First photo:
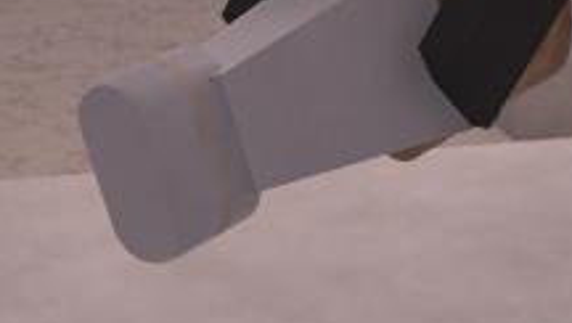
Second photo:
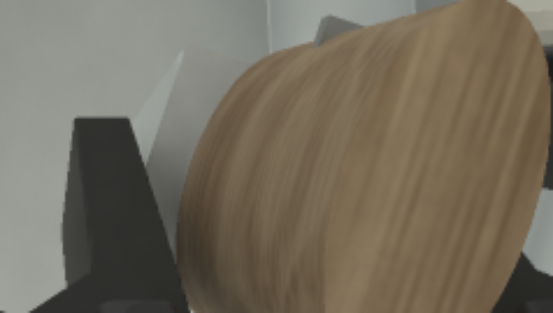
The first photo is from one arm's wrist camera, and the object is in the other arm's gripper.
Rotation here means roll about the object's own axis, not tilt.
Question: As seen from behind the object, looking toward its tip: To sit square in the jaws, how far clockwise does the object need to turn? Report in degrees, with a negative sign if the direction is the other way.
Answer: -18.7

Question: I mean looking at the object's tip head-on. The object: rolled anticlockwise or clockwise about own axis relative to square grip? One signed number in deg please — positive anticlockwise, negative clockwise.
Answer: +18.7

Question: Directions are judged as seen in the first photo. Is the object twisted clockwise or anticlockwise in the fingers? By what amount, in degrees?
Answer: Anticlockwise, 18.7 degrees

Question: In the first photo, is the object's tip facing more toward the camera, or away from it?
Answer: Toward
